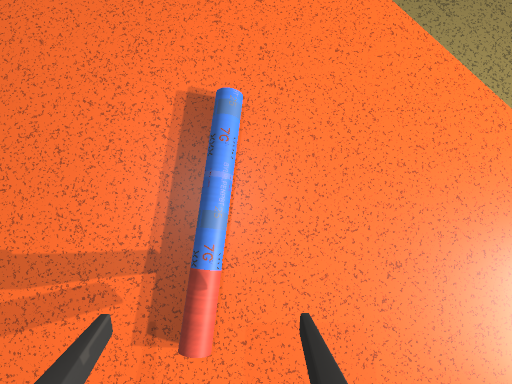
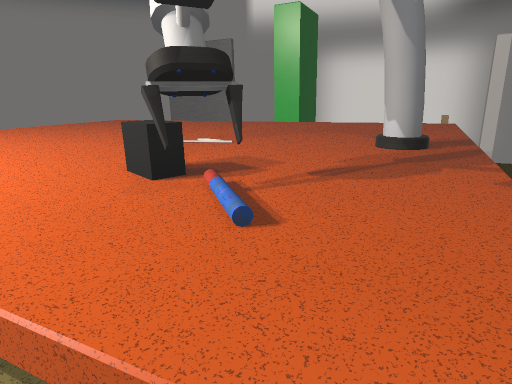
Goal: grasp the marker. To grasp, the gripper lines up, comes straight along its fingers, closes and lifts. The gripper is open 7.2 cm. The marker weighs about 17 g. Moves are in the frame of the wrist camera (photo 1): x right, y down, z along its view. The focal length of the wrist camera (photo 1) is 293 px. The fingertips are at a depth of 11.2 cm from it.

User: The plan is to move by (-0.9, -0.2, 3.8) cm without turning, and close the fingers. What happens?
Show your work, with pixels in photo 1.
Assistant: Open fingertips: (131, 284) and (271, 284)
Their height above the table: 0.8 cm
Way in: clear.
The fingers overlap it by 1.2 cm from their tips.
Width at the pads: 1.6 cm
Once gripped, the pads press on it about 10° from head-on.
Weight: about 17 g
Center of mass: (213, 212)
The pads can hold that.
Answer: It's held firmly, and lifts cleanly.

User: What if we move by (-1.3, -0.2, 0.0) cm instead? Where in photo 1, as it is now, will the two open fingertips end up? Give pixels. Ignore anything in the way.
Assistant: (78, 317) and (267, 317)

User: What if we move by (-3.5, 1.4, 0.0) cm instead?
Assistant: (19, 359) and (209, 357)

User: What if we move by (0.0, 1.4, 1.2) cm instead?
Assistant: (126, 343) and (295, 341)

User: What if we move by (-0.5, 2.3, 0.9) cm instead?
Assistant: (109, 369) and (283, 367)
